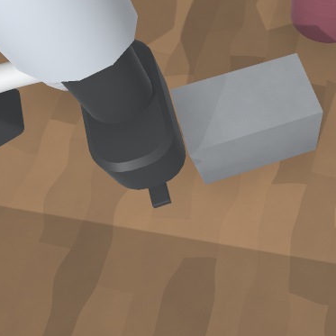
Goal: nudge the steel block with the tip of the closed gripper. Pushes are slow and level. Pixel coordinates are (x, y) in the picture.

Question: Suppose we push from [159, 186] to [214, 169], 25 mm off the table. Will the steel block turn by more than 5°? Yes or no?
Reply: Yes
